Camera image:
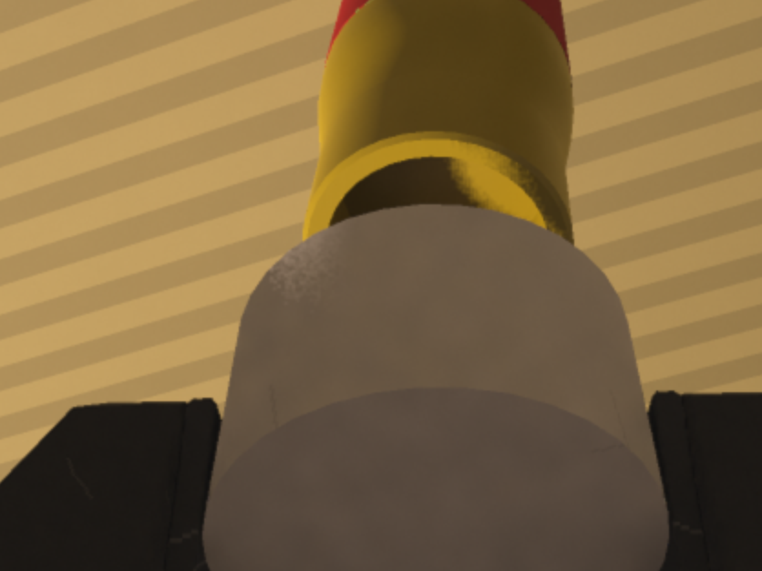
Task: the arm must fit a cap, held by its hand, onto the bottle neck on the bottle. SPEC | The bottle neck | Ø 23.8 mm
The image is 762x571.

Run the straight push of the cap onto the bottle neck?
Not yet. Swing the cap's rear end 3 degrees left and 4 degrees to the near side, pivoting on its leading end. Shift the cap 4.2 mm to the far side. Then guide it straight on.
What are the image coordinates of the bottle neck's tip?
[437, 251]
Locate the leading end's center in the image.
[434, 354]
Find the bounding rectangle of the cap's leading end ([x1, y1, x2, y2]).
[238, 201, 627, 480]
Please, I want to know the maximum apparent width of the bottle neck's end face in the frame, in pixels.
261 px
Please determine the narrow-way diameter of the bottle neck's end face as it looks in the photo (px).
211 px
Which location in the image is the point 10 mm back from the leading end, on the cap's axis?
[435, 468]
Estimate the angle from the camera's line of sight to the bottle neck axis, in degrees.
37 degrees
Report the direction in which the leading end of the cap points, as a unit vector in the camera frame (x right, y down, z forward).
[-0.02, -0.55, 0.84]
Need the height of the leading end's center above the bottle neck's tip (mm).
17.8 mm
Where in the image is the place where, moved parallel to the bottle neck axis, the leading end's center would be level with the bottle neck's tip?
[442, 212]
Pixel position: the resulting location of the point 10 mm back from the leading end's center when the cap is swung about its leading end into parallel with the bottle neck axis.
[428, 460]
